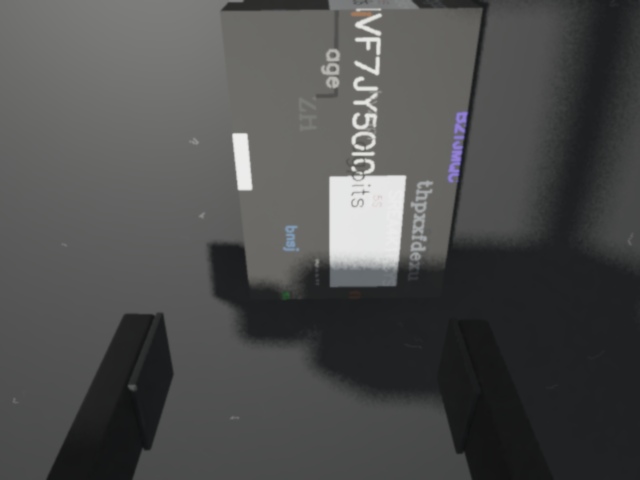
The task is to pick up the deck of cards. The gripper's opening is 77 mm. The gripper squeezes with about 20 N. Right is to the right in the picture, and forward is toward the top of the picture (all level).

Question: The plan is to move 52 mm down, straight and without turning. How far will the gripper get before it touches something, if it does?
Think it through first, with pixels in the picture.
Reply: Path of the gripper's tip: [306, 346] to [308, 245]
Height above the table: 46 mm to -5 mm
After 30 mm, a finger hits the deck of cards at [434, 257].
Answer: About 30 mm

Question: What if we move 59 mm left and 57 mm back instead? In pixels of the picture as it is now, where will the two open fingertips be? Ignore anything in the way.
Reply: [20, 469] and [247, 471]

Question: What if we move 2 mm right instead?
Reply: [177, 343] and [451, 348]

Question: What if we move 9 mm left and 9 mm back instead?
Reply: [141, 366] and [406, 370]

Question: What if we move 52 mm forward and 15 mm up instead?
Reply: [111, 205] and [489, 213]
